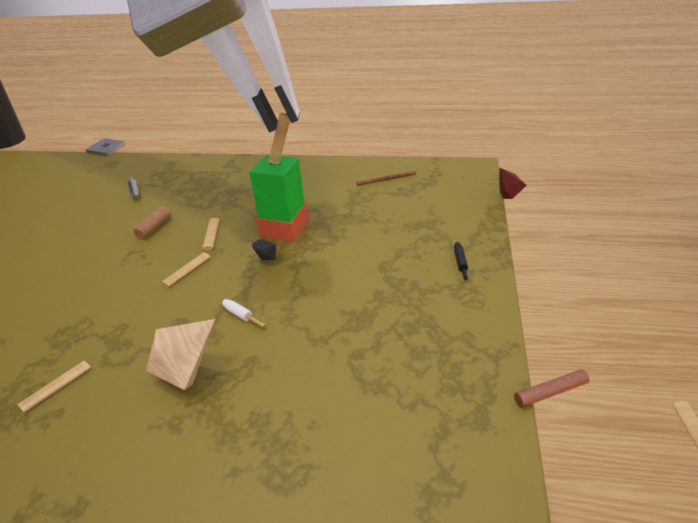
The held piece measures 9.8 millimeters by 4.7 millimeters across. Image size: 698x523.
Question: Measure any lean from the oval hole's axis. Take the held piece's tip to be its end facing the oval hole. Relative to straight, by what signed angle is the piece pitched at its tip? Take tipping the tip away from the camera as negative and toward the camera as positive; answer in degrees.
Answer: -9°

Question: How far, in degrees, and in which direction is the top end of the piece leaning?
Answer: 19° to the right
